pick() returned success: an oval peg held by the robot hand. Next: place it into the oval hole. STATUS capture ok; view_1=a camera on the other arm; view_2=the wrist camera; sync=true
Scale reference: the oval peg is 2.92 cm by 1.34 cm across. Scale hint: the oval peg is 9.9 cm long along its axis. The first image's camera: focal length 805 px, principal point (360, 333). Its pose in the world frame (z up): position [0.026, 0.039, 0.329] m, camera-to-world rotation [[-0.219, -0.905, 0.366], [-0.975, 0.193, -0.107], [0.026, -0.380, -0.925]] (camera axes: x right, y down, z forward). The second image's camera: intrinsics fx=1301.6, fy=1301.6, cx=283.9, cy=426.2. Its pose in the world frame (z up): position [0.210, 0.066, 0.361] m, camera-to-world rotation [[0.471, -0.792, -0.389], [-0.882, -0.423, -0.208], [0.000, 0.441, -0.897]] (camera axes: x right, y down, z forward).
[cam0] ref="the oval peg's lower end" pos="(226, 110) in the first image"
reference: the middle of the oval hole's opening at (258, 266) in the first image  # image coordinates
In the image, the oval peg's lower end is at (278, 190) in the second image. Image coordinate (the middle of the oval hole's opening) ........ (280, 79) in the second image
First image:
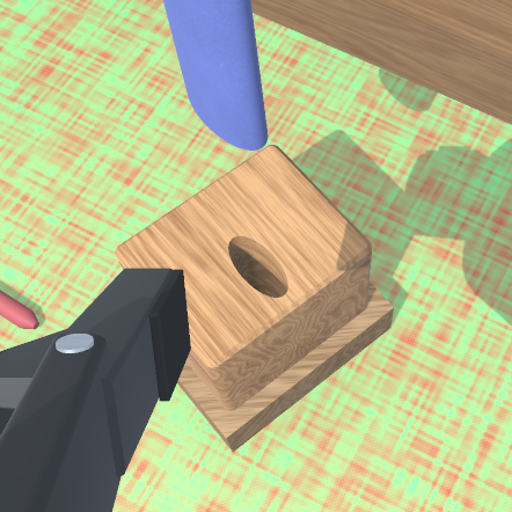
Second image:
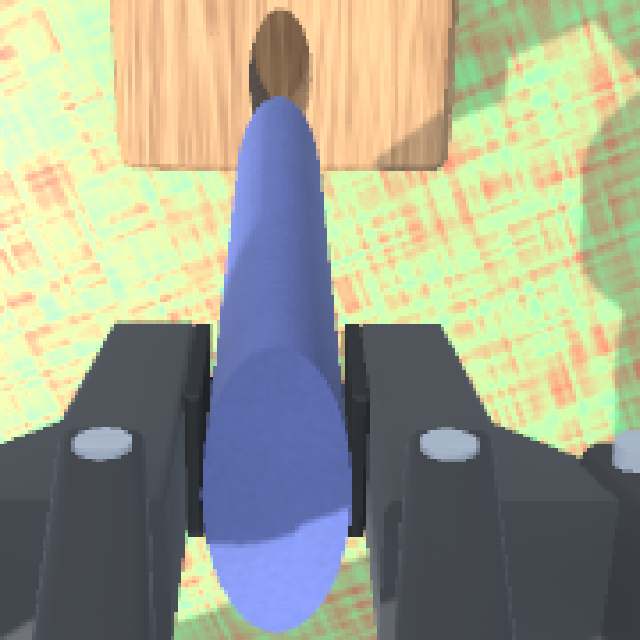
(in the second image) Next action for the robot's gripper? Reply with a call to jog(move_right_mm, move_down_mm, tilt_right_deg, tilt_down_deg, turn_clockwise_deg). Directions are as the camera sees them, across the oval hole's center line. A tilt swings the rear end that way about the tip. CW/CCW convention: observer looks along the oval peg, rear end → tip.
jog(0.1, 0.0, 0, 0, 0)
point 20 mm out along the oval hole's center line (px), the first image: (252, 238)
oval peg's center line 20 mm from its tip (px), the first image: (215, 55)
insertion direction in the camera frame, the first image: [-0.03, 0.38, 0.92]
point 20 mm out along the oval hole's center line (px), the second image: (280, 98)
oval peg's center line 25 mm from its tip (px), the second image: (278, 239)
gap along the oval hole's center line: 87 mm
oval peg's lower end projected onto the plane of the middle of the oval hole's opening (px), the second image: (280, 79)
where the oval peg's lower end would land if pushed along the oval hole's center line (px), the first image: (257, 266)
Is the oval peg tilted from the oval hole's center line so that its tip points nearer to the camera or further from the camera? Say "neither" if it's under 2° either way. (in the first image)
neither
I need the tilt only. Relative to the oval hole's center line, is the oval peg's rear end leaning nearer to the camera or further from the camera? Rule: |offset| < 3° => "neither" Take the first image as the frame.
neither
